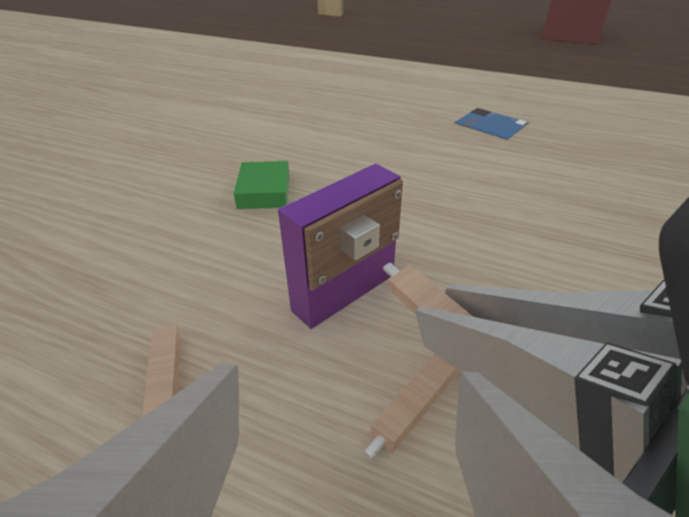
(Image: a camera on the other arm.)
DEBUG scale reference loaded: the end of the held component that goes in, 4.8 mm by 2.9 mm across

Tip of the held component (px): [387, 266]
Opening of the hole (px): [367, 242]
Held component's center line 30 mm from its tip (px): [430, 304]
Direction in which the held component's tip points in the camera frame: [-0.56, -0.53, 0.63]
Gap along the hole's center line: 15.1 mm
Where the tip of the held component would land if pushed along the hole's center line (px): [364, 251]
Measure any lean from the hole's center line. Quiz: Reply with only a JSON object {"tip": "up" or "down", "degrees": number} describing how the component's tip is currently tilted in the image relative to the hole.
{"tip": "up", "degrees": 5.4}
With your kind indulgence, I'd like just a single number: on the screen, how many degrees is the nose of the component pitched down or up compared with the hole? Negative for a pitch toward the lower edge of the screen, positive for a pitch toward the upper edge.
+5.4°
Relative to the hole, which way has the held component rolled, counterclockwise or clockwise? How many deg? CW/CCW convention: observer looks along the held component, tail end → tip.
Unclear from this view: somewhere between 4.0° counterclockwise and 46.0° counterclockwise. A closer look or another angle would help.
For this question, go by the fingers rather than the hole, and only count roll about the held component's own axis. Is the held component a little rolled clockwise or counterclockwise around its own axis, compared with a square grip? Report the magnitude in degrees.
Unclear from this view: probably between 6.0° clockwise and 36.0° counterclockwise. I'd look again from closer, or from another side.
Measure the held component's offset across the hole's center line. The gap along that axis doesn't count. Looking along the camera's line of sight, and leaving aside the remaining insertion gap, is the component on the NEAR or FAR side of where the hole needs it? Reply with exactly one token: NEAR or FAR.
FAR
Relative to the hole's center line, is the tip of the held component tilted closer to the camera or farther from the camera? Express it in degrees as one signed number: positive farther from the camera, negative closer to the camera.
4.8
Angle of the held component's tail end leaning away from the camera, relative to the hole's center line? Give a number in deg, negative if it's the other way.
-4.8
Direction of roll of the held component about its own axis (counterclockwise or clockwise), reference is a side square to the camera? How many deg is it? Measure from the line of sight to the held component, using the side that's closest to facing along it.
Hard to tell from this view: probably between 29.0° clockwise and 13.0° counterclockwise. A closer look or another angle would help.
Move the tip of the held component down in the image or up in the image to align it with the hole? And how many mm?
Up, 4.2 mm
